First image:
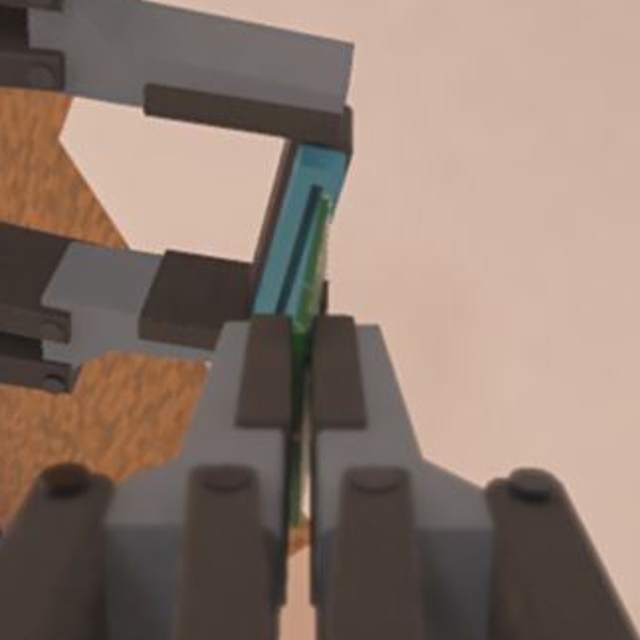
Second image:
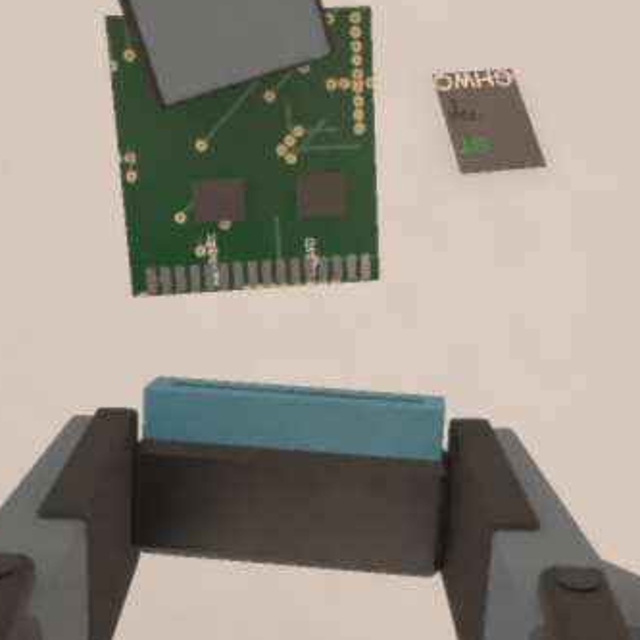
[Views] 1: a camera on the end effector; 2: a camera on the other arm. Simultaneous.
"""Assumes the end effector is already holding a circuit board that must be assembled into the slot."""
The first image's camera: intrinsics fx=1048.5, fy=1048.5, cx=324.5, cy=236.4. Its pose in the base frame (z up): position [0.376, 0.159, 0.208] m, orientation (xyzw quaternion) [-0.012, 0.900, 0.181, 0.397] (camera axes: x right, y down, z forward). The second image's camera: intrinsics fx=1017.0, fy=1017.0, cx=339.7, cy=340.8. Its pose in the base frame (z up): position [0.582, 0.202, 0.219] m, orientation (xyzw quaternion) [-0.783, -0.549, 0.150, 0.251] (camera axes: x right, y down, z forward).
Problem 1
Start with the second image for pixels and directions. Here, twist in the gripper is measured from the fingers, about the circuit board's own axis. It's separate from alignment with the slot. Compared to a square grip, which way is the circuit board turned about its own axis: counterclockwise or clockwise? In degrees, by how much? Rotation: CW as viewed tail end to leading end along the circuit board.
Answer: 0 degrees
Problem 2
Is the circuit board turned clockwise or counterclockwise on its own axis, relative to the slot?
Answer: Counterclockwise
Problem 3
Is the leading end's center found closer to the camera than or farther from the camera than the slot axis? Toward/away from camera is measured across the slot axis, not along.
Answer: Farther
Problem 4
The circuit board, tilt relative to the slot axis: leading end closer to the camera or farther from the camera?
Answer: Farther
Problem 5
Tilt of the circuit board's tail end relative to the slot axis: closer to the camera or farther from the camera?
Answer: Closer
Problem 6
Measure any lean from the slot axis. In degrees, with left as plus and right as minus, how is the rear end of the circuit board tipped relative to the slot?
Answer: +6°
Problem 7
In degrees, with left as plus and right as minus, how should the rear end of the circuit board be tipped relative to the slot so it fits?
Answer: -6°
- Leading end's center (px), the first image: [322, 288]
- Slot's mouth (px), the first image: [294, 264]
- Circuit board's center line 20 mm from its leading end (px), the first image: [309, 360]
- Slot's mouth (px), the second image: [296, 392]
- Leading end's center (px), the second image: [257, 288]
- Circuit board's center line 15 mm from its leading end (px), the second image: [250, 181]
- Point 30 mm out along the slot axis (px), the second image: [305, 175]
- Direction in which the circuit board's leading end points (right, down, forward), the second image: [0.04, 0.96, 0.27]
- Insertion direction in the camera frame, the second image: [-0.05, 0.98, 0.18]
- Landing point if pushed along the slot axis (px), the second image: [254, 382]
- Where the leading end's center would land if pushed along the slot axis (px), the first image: [324, 240]
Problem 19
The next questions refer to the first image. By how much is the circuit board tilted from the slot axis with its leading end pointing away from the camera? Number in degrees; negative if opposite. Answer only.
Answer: 6
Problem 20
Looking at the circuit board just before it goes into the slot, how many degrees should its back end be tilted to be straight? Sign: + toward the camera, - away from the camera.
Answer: -6°
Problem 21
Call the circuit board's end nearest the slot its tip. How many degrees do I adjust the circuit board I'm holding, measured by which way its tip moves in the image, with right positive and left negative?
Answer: -4°
